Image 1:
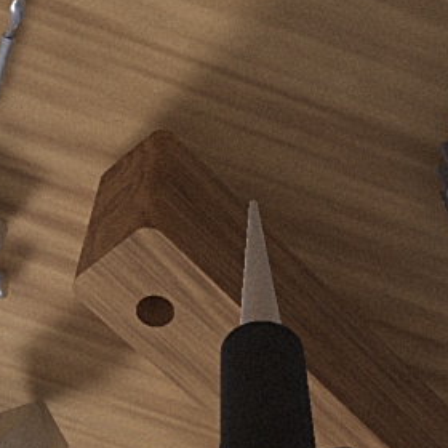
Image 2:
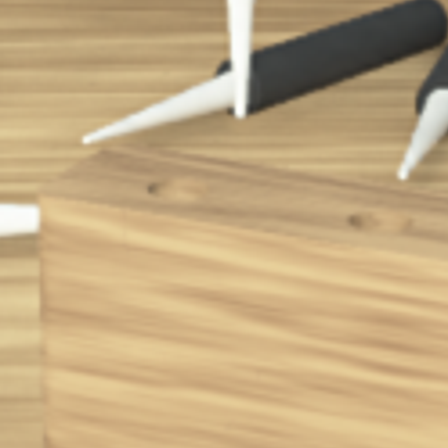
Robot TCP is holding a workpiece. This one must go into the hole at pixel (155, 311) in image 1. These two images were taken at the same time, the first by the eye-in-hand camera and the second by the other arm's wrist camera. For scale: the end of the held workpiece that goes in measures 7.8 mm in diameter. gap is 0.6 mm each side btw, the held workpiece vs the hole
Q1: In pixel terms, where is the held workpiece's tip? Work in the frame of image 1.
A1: (253, 203)
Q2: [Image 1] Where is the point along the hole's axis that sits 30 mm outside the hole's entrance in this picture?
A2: (144, 402)
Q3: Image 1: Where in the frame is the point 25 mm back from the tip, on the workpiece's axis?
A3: (257, 269)
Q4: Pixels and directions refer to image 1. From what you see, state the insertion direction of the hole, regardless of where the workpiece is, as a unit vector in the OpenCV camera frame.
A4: [0.10, -0.45, 0.89]
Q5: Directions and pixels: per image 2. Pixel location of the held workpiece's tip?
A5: (240, 114)
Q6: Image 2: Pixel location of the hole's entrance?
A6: (178, 189)
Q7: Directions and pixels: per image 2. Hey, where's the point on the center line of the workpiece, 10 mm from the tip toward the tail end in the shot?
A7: (240, 52)
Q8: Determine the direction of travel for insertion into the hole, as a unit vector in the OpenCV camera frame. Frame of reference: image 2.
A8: [-0.01, 0.95, 0.32]
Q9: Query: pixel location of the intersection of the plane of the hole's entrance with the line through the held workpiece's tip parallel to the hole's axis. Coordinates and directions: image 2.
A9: (240, 115)
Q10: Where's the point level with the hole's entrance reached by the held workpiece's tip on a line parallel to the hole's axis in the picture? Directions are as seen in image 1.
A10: (253, 202)
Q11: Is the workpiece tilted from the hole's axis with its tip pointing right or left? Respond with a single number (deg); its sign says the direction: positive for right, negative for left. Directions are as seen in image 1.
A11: 0
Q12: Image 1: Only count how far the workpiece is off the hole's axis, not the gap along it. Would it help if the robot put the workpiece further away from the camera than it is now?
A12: Yes
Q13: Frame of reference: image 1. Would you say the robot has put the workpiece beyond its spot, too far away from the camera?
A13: No
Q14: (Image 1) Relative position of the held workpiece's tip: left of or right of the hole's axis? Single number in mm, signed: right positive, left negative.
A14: +20.4
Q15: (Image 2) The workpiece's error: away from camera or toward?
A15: Away from the camera.
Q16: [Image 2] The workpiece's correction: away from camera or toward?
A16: Toward the camera.
